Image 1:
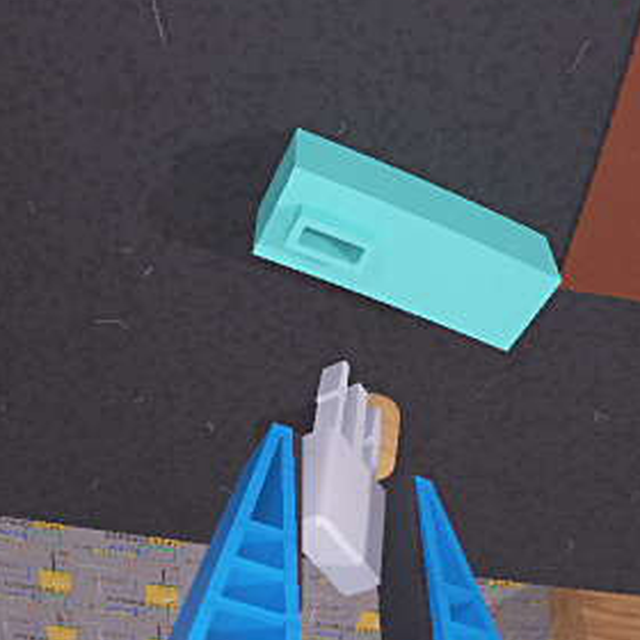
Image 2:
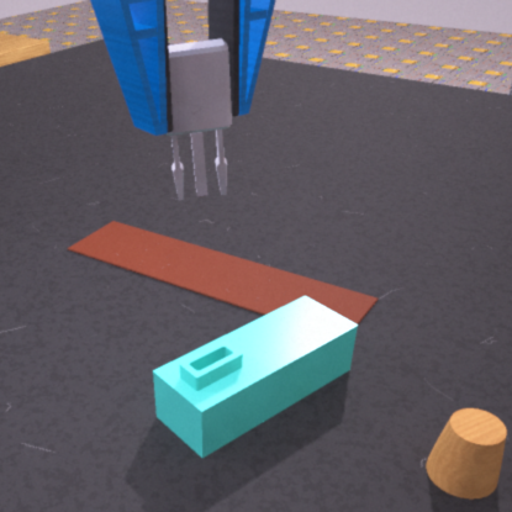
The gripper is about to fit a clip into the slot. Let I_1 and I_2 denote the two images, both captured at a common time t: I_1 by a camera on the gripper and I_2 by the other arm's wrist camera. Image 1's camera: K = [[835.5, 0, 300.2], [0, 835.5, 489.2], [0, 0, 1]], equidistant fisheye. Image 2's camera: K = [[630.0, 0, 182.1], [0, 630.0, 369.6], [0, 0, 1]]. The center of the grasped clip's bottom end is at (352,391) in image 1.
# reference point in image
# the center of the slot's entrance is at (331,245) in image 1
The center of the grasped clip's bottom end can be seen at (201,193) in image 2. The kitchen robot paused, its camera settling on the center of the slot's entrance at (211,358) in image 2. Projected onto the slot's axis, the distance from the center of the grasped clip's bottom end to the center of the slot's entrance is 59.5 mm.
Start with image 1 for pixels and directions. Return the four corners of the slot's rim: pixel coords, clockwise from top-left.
(304,225), (366,249), (356,265), (295,243)
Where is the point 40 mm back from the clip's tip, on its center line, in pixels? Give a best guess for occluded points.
(334,552)
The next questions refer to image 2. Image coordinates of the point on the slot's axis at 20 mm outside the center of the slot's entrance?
(211,311)
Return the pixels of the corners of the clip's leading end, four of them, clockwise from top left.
(177,192), (224,186), (226,194), (178,200)
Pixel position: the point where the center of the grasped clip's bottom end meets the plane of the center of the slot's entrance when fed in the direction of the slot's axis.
(204,348)
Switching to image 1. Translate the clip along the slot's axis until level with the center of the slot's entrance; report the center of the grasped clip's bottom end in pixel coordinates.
(347,229)
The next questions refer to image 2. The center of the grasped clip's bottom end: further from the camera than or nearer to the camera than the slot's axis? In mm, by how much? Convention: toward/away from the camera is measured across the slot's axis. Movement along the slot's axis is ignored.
further, 5.7 mm
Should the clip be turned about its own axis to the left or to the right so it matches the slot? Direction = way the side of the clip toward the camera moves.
right
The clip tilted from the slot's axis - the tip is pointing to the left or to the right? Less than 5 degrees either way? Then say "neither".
neither
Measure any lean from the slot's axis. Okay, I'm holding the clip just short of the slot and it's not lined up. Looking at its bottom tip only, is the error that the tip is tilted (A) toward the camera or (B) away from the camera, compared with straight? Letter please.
B
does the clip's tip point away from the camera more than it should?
yes
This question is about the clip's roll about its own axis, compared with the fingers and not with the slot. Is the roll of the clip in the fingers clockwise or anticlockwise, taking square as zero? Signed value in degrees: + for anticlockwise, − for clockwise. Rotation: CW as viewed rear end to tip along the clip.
-31
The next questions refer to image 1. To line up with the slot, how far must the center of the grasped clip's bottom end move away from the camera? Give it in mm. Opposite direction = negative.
4.8
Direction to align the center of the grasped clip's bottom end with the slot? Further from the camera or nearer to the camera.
further
